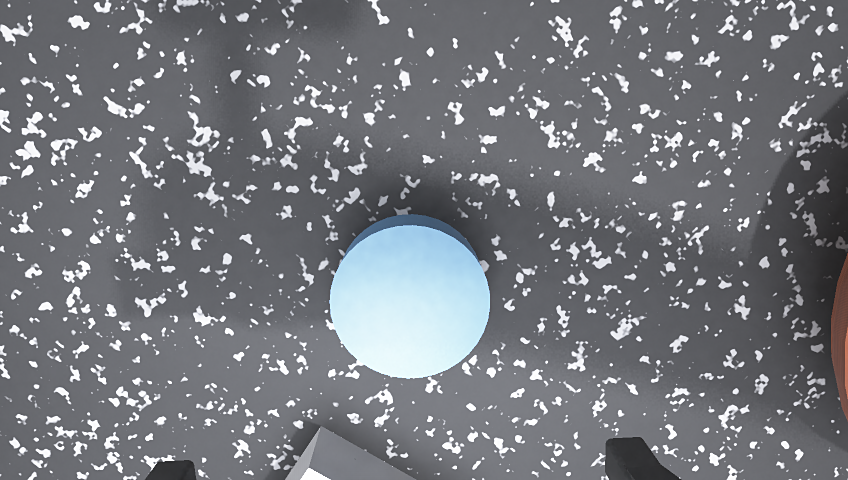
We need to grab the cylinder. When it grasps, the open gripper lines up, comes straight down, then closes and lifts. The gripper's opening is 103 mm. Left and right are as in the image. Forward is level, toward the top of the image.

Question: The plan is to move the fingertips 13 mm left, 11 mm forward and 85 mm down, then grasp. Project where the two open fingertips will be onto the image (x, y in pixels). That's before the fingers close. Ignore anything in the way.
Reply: (239, 319) and (503, 306)

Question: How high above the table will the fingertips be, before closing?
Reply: 12 mm

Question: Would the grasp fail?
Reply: No.

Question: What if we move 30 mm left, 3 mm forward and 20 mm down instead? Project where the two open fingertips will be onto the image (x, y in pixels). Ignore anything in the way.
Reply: (114, 426) and (478, 407)

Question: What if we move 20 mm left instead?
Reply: (117, 478) and (526, 457)

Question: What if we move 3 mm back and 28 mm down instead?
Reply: (231, 429) and (574, 412)
